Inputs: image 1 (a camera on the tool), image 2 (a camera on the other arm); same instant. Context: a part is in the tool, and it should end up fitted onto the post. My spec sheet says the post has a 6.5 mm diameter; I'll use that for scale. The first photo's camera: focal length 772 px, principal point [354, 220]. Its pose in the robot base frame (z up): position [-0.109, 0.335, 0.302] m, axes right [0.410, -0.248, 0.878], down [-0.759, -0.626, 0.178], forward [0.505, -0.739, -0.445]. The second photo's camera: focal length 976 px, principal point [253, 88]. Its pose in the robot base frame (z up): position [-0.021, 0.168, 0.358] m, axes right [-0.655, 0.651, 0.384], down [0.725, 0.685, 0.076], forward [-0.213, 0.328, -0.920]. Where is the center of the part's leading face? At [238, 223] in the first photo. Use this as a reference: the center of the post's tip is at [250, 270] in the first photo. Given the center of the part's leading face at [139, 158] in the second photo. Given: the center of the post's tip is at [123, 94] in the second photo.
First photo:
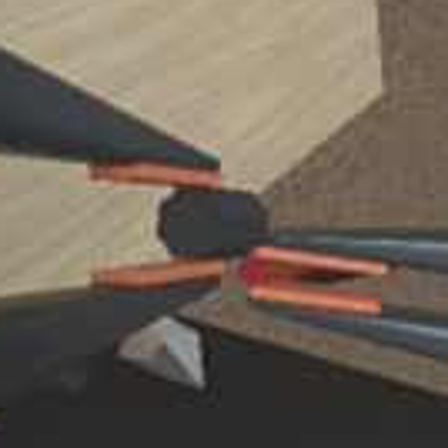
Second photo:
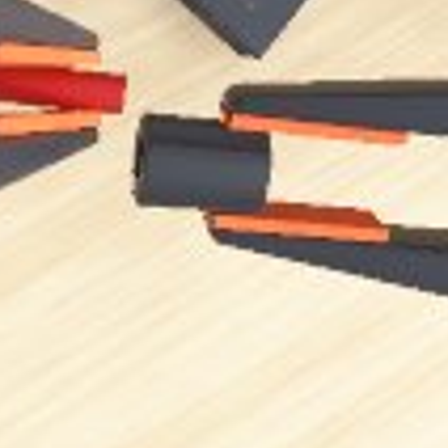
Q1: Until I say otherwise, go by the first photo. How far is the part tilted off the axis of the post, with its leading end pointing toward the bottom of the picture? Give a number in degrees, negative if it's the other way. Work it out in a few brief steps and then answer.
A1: Leading end at [238, 223]
20 mm back along its center line: [190, 223]
If it were straight, that would be at [192, 223]
The difference has a component of 0.1 px toward the top of the picture
At about 5.16 px/mm, that's 0.1 / 5.16 = 0.0 mm
Its tail end leans asin(0.0 / 20) = 0° that way
Answer: 0
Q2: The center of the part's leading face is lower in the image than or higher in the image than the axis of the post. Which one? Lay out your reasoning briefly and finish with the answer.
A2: Leading end at [238, 223], post at [250, 270]
Gap along the axis ≈ 4.1 mm
Pushed straight on, it lands at [246, 223]
Its miss has a component of 47.6 px toward the top of the picture
Scale that way ≈ 4.48 px/mm
Offset = 47.6 / 4.48 = 10.6 mm
Answer: Higher
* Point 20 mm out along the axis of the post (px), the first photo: [206, 276]
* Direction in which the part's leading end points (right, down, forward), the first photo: [0.32, 0.00, 0.95]
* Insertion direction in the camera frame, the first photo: [0.30, 0.00, 0.95]
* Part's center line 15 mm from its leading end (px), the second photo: [228, 165]
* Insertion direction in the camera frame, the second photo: [-0.97, -0.11, -0.24]
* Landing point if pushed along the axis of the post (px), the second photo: [114, 156]
